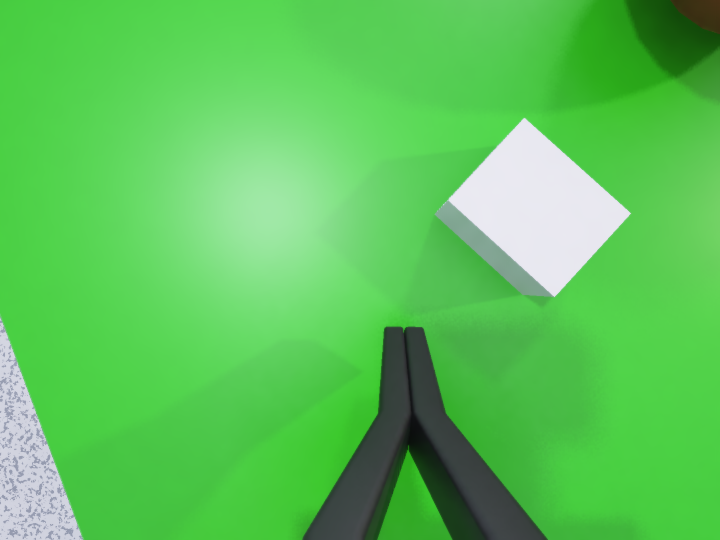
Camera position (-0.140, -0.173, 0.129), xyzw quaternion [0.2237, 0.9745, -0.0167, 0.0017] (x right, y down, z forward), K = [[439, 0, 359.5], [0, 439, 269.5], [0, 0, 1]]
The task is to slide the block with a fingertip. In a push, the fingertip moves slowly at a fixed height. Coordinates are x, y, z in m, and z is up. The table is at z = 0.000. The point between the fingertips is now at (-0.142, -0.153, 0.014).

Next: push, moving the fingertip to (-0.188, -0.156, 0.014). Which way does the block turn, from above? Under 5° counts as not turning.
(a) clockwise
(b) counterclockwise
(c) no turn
b
